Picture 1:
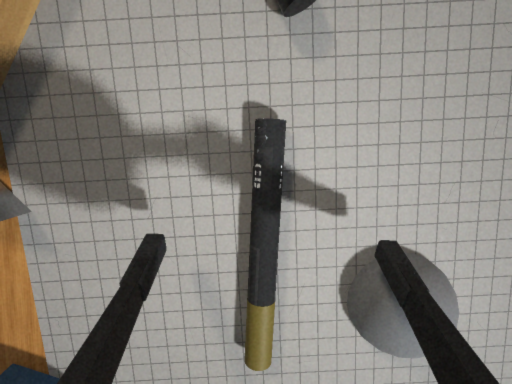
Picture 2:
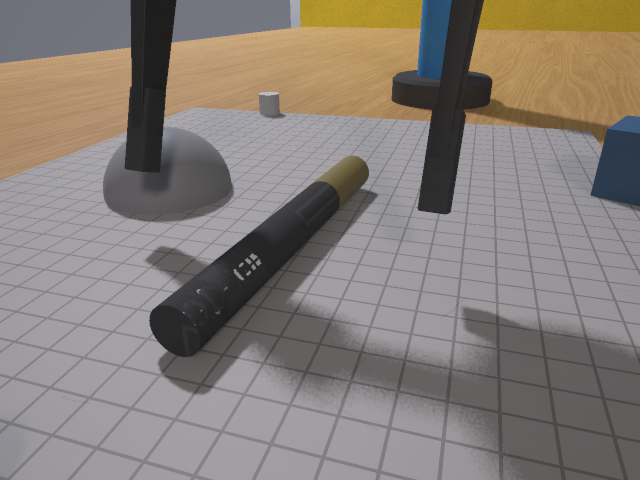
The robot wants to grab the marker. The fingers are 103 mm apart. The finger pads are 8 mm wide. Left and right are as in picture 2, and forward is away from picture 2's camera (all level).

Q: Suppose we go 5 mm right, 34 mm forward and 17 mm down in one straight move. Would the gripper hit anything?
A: Yes
